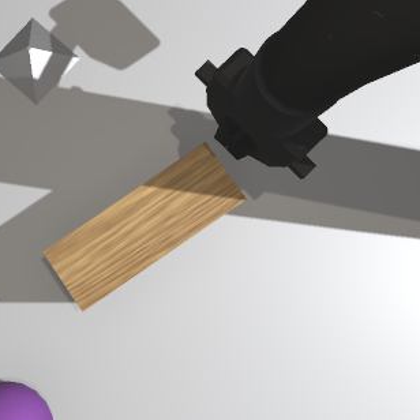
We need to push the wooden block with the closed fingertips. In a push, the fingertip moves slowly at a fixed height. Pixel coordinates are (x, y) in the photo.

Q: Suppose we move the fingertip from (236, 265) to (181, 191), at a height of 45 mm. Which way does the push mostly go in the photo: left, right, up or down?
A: up

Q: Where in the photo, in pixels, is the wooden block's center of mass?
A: (142, 228)

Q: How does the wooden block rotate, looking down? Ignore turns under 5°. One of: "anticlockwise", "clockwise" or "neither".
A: anticlockwise
